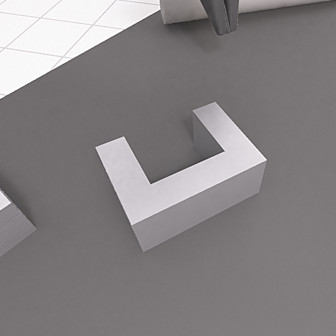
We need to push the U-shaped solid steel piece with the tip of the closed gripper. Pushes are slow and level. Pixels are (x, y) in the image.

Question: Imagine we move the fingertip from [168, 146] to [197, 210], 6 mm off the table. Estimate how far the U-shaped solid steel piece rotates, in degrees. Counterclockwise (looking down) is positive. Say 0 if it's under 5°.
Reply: 0
